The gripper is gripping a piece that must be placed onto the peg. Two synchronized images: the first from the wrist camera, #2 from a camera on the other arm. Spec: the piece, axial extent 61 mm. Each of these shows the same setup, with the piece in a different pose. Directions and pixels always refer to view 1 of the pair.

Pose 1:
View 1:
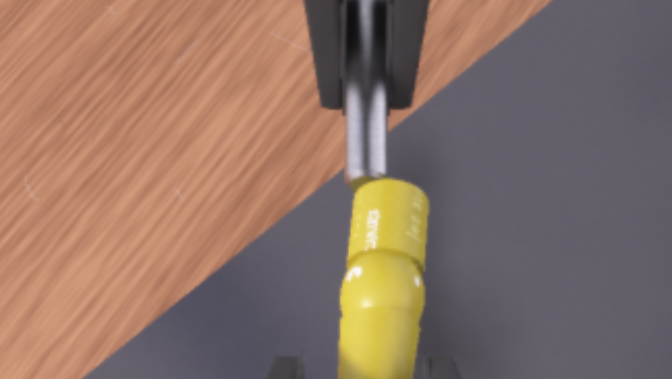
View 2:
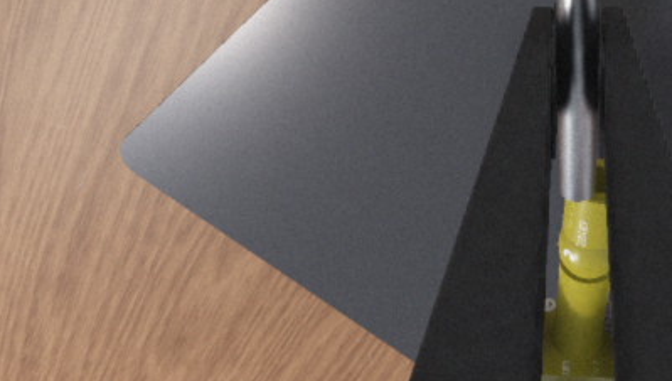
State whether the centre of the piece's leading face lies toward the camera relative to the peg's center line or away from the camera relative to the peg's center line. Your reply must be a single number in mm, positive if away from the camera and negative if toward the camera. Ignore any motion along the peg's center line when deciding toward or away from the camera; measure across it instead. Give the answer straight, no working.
3
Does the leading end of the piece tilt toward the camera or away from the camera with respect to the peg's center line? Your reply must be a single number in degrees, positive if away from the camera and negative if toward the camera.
4
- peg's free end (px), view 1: (366, 185)
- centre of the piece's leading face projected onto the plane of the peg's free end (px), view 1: (391, 196)
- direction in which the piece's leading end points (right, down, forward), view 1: [0.09, -0.88, 0.46]
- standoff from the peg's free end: 1 mm

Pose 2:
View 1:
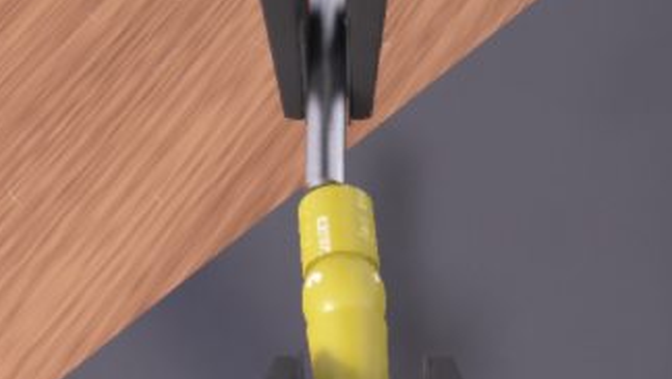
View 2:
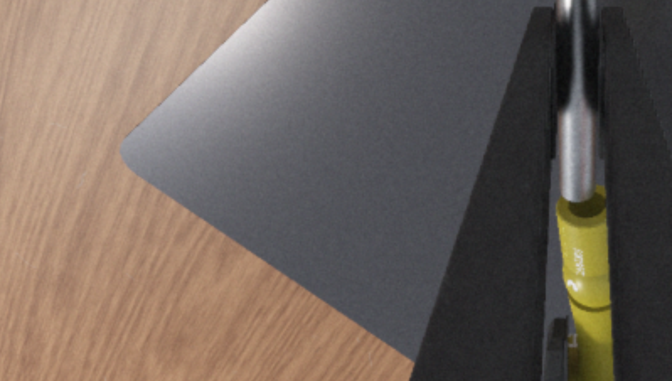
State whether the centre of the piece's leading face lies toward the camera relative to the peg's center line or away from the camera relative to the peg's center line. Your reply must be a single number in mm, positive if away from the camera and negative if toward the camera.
-1
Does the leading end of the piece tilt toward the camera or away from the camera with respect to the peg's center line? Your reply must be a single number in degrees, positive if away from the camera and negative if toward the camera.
7
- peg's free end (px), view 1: (324, 193)
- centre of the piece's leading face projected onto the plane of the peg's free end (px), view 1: (335, 190)
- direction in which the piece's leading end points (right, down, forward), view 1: [-0.09, -0.86, 0.51]
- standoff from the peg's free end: 3 mm

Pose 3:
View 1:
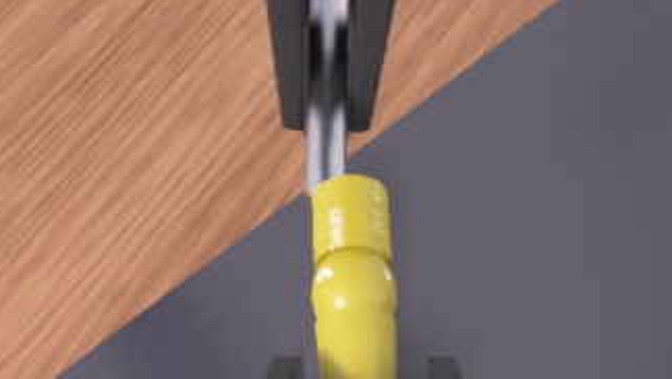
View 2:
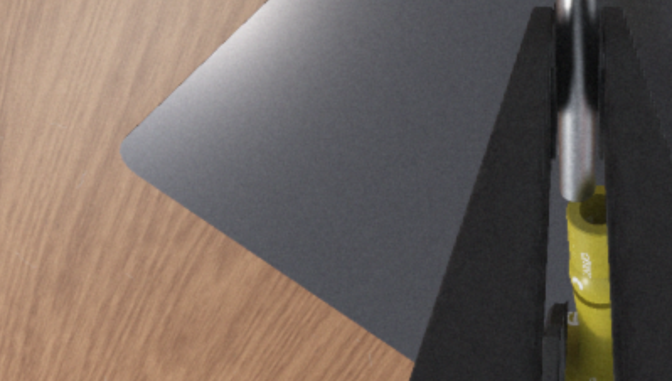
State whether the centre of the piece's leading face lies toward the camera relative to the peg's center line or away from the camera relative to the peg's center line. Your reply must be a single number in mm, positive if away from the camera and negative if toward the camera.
-3
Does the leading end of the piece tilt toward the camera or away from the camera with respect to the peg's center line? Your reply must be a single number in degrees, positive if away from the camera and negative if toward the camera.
0
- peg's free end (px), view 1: (325, 202)
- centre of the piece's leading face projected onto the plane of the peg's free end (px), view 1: (349, 190)
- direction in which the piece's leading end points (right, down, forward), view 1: [-0.04, -0.90, 0.43]
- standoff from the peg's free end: 1 mm
